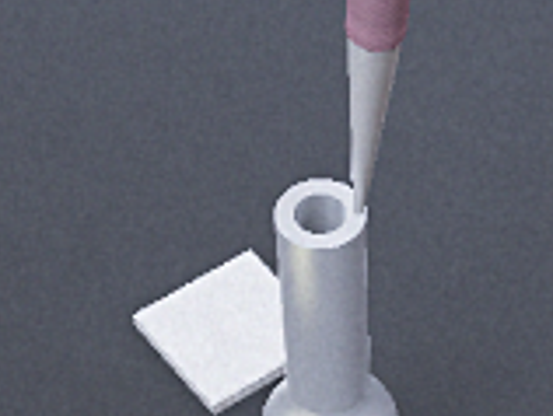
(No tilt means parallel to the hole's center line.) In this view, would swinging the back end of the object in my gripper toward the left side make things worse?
No

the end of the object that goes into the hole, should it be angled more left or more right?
right

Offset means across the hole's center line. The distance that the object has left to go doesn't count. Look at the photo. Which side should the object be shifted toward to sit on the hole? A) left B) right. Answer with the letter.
A

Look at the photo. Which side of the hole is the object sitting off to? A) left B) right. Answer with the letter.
B

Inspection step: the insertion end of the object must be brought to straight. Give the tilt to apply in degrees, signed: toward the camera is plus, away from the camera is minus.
7°

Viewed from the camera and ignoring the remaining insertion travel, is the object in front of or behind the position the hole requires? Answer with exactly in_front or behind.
in_front

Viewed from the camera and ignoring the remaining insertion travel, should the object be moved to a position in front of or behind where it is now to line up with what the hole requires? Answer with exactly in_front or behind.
behind
